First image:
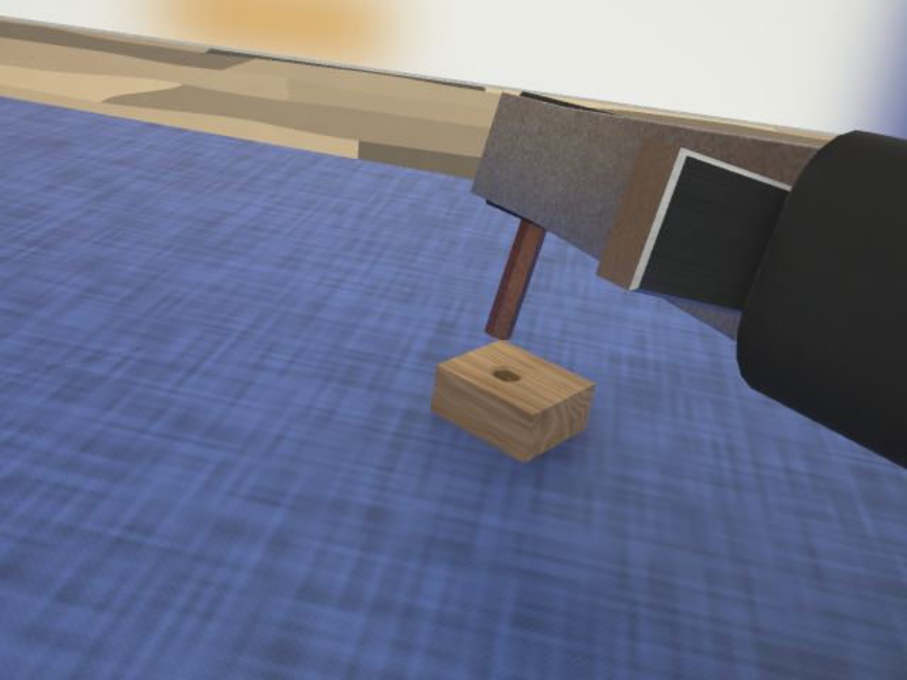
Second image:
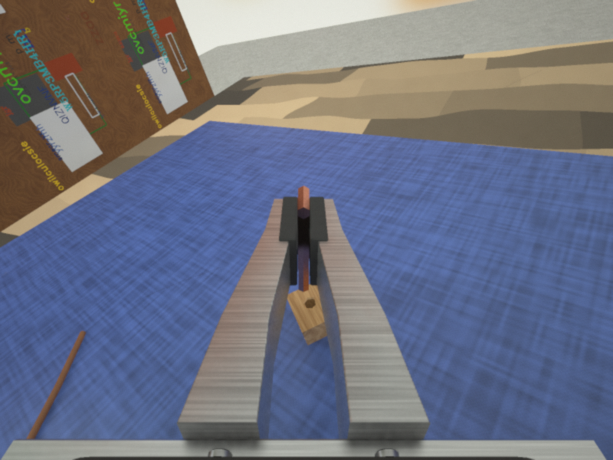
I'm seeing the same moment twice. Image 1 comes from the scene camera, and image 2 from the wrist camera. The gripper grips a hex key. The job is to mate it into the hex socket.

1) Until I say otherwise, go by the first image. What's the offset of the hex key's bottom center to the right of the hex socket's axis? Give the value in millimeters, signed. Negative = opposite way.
-3.7

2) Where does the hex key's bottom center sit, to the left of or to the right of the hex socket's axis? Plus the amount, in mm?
3.7 mm left

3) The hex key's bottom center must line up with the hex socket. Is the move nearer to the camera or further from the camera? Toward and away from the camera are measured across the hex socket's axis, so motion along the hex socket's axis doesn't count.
Nearer

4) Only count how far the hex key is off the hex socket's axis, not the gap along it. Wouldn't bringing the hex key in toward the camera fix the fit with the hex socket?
Yes

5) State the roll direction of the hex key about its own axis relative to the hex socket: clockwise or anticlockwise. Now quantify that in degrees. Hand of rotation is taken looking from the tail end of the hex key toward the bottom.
20° clockwise

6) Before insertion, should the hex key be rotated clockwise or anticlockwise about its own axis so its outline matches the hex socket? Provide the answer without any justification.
Anticlockwise

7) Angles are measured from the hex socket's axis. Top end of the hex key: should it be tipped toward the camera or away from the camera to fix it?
toward

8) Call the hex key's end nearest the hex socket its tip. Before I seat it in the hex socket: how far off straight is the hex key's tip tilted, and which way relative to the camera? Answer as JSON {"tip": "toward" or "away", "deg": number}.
{"tip": "toward", "deg": 12}

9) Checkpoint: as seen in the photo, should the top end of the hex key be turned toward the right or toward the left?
left

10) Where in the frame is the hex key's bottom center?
(496, 336)

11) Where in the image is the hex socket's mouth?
(507, 373)

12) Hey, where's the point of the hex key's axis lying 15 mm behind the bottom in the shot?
(518, 272)

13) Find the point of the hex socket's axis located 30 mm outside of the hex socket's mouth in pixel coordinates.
(529, 247)

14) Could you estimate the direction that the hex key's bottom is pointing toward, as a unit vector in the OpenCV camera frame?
[-0.30, 0.93, 0.23]

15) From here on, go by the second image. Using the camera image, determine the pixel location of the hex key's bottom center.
(303, 288)

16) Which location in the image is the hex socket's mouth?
(309, 302)

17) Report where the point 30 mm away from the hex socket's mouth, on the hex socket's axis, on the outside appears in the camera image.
(295, 264)

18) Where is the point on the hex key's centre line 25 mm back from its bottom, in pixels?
(303, 251)

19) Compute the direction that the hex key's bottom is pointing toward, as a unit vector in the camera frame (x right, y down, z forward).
[0.00, 0.83, 0.56]

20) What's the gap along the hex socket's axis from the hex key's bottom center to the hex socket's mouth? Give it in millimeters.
7.5 mm

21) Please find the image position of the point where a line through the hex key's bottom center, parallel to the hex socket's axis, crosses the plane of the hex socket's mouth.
(306, 297)

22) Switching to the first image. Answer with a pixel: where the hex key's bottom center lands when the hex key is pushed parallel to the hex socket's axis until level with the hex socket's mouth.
(491, 366)

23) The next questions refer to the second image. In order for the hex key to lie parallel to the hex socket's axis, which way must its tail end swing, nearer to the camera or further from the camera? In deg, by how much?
1° nearer

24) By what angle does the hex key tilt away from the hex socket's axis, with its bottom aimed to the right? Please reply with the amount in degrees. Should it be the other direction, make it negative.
-15

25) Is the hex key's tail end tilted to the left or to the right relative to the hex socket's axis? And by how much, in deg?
15° right
